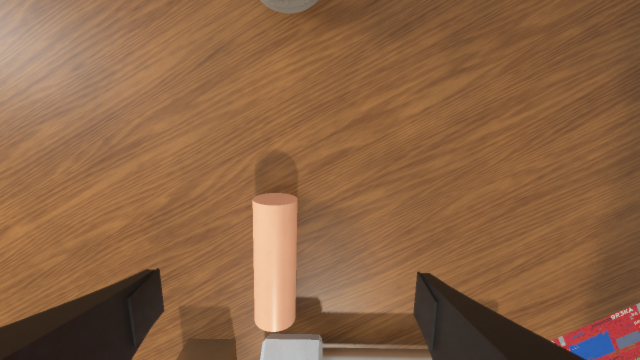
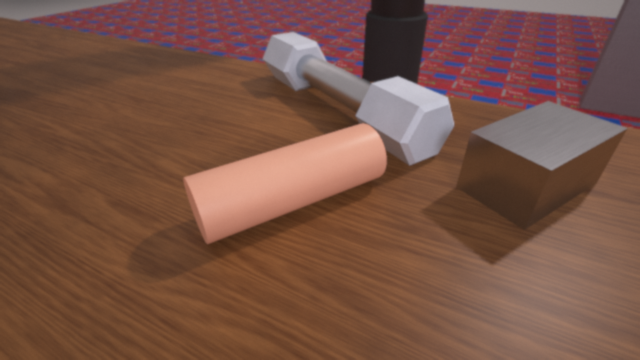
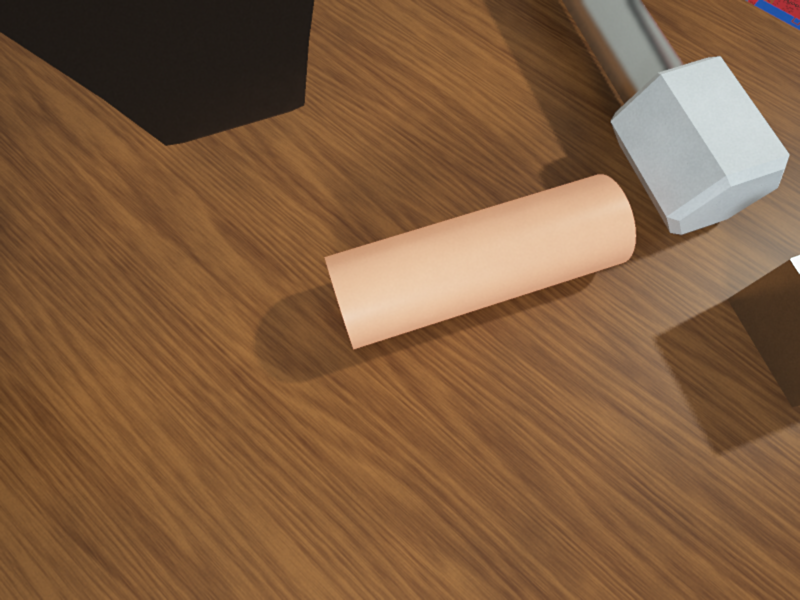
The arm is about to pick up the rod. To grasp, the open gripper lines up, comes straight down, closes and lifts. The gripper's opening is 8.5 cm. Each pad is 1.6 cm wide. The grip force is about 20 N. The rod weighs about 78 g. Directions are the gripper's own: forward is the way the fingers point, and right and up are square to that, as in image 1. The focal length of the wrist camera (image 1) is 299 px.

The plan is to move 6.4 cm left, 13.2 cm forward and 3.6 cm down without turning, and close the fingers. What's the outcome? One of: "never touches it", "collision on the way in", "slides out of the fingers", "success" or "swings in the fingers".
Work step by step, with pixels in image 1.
Open fingertips: [172, 232] and [279, 234]
Their height above the table: 0.9 cm
Way in: a finger hits the rod at [274, 237].
Answer: collision on the way in

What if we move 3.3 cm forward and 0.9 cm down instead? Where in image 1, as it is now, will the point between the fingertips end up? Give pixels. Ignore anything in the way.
[296, 266]

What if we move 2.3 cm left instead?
[219, 290]

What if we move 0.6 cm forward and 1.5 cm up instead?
[290, 240]

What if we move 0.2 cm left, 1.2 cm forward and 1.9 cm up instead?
[285, 225]

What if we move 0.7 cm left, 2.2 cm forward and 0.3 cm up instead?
[275, 252]

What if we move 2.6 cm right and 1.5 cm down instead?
[364, 330]

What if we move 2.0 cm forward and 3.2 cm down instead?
[294, 331]

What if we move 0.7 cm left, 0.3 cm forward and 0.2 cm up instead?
[269, 280]
